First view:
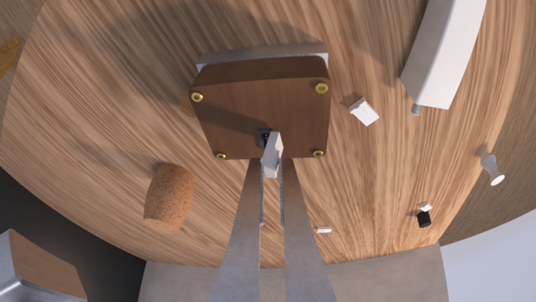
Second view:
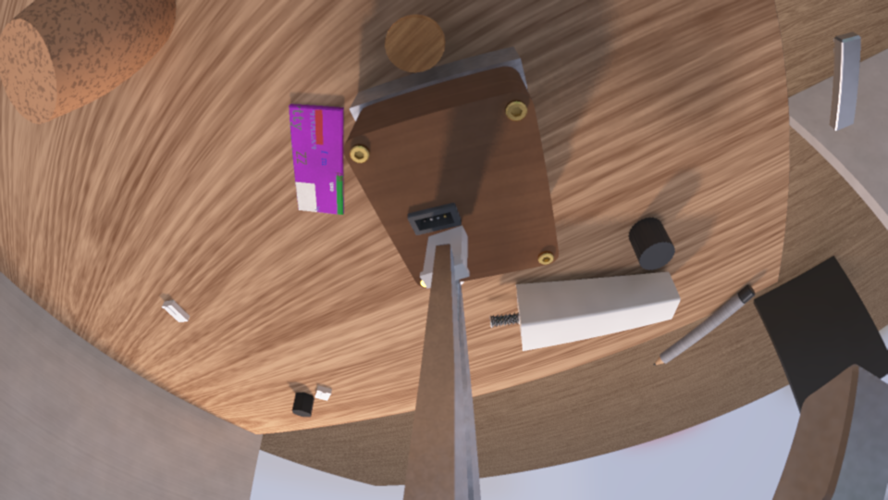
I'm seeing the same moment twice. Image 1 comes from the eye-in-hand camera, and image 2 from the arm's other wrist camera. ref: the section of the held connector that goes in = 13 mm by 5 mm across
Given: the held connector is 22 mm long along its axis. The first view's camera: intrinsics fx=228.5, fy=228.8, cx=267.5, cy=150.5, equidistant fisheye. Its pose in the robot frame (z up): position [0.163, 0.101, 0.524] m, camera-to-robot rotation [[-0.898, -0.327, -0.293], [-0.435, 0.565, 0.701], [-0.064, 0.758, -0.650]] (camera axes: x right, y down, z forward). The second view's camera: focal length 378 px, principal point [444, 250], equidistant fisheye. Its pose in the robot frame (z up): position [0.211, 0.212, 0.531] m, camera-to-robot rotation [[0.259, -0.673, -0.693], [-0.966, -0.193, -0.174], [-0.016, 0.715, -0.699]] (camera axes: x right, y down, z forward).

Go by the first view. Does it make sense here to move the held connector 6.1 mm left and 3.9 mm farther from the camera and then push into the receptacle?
No. Swing the held connector's tail end 9.7° right, pivoting on its tip. Roll it 6.3° clockwise, as seen from its tail end. Then make that move, and slide it straight in.
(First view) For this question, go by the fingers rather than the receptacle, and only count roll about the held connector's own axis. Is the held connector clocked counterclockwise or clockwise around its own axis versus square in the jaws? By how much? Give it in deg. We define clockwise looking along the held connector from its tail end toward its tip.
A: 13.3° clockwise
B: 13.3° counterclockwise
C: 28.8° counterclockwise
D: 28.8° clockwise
B
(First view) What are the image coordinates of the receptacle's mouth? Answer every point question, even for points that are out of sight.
[266, 141]
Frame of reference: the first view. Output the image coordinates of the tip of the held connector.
[277, 139]
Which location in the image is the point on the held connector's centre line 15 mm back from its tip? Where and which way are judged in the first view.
[271, 159]
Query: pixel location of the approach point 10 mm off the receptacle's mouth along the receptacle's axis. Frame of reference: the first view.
[265, 154]
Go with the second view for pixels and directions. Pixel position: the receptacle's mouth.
[434, 221]
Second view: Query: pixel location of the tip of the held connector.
[448, 236]
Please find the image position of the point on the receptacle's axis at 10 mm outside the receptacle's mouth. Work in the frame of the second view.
[433, 241]
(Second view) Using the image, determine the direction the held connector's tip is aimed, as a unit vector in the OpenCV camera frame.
[0.06, -0.59, 0.81]
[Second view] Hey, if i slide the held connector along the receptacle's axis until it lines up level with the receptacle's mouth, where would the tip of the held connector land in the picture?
[448, 233]
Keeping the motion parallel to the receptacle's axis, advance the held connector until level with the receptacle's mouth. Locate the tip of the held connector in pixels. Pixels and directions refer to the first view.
[277, 137]
